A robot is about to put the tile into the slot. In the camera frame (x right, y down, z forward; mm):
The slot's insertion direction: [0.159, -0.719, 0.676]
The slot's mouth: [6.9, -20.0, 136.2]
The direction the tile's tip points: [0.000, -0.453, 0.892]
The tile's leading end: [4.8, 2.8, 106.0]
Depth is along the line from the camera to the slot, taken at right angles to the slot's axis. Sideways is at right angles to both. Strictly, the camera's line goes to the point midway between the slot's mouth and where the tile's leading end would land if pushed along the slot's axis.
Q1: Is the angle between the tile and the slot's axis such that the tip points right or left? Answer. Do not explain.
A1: left
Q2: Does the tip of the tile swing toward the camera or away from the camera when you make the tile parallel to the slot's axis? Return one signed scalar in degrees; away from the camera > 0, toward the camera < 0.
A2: -21
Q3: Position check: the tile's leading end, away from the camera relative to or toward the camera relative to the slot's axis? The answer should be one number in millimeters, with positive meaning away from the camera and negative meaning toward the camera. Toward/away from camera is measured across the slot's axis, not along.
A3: -6.8
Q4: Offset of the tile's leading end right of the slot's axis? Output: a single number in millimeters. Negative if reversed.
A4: 3.1
